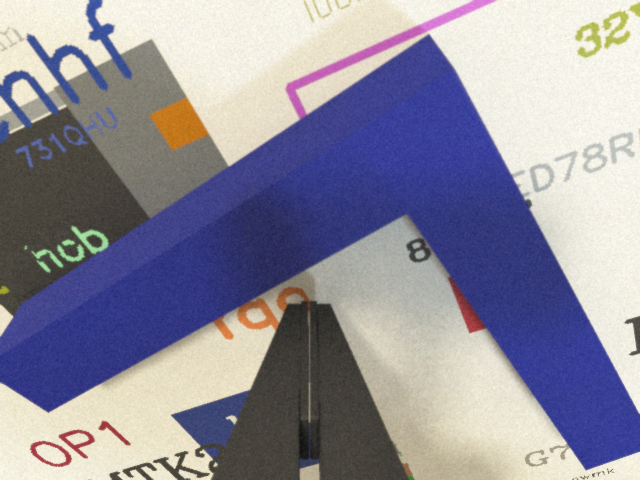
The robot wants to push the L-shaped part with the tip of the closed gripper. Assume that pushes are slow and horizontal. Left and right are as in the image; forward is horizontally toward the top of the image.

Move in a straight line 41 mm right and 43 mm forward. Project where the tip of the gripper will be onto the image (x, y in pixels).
[497, 172]

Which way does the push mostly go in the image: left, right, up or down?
right

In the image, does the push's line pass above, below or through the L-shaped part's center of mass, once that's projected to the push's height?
Through it

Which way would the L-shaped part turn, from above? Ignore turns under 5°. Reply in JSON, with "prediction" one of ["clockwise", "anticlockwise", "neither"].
{"prediction": "neither"}
